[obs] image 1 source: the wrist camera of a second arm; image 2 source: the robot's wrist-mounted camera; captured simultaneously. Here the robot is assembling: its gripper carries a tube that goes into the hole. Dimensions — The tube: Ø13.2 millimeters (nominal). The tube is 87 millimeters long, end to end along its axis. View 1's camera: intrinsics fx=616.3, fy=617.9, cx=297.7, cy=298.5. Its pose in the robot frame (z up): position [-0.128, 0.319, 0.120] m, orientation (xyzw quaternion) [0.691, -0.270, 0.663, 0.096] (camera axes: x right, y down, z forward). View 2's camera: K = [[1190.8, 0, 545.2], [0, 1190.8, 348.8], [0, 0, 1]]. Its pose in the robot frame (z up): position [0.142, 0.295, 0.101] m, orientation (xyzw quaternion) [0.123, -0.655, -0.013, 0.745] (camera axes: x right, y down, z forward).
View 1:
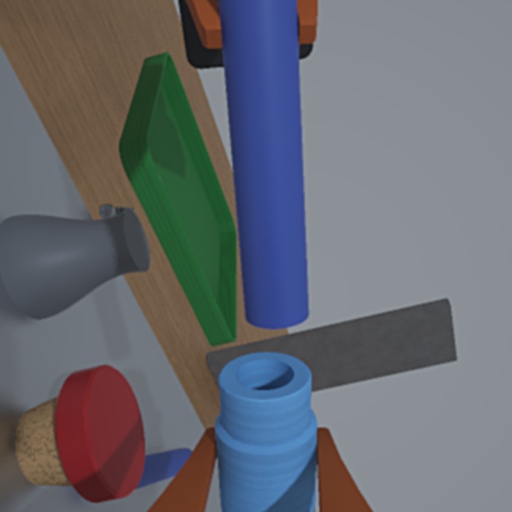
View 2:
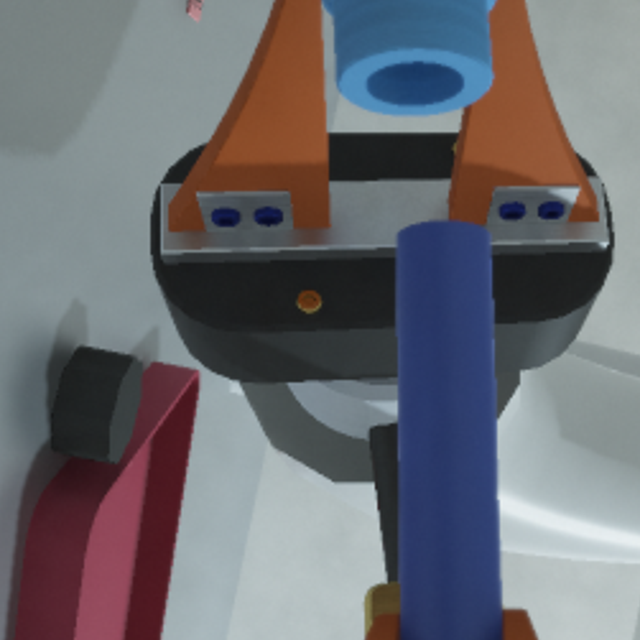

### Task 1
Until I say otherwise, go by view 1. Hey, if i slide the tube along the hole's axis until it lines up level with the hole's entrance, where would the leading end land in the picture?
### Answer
[278, 394]

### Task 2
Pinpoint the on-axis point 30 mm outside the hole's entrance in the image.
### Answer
[261, 251]

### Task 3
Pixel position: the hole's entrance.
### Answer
[265, 374]

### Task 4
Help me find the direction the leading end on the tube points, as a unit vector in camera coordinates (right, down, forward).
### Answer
[0.04, 0.92, 0.40]

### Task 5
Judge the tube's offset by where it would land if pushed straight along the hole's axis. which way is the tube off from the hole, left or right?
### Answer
right

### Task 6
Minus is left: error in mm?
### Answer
3 mm

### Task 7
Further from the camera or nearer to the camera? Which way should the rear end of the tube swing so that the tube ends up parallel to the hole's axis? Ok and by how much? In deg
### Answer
1° nearer

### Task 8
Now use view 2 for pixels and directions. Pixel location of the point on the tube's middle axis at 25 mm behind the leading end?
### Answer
[447, 412]

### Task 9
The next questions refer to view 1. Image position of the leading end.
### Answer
[277, 314]

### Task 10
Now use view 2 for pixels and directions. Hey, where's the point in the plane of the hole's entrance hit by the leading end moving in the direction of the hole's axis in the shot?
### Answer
[435, 110]

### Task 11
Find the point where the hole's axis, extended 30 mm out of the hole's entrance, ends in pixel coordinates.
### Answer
[428, 296]

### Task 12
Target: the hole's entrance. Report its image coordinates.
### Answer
[415, 84]

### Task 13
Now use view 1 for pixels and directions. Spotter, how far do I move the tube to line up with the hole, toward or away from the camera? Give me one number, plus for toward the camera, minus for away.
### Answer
-8 mm

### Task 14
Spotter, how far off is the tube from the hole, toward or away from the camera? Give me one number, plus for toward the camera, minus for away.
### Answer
+8 mm

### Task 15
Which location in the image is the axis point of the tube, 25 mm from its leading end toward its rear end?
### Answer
[269, 194]

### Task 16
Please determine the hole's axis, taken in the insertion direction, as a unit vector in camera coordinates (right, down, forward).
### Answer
[0.00, 0.91, 0.42]

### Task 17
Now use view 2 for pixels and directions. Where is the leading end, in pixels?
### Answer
[443, 237]
